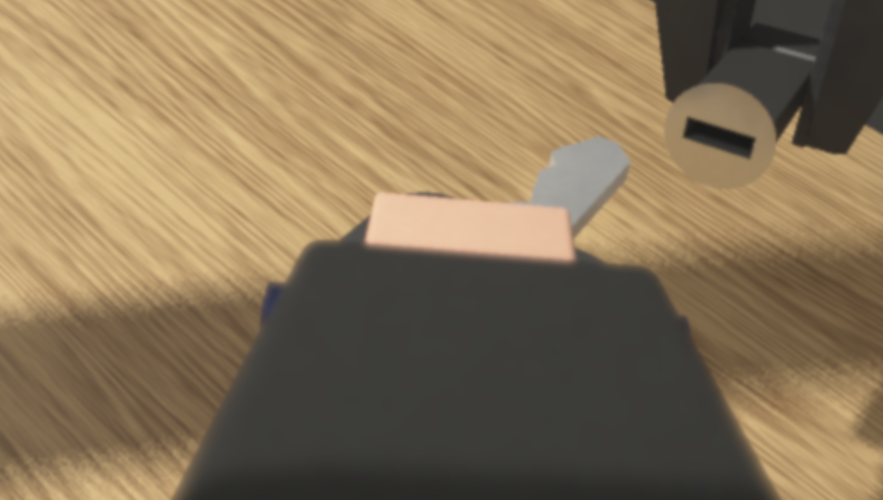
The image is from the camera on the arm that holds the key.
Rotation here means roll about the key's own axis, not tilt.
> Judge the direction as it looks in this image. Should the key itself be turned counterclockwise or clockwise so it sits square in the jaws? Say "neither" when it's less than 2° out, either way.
neither
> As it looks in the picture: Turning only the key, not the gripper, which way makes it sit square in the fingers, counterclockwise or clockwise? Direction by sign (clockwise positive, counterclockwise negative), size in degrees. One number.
0
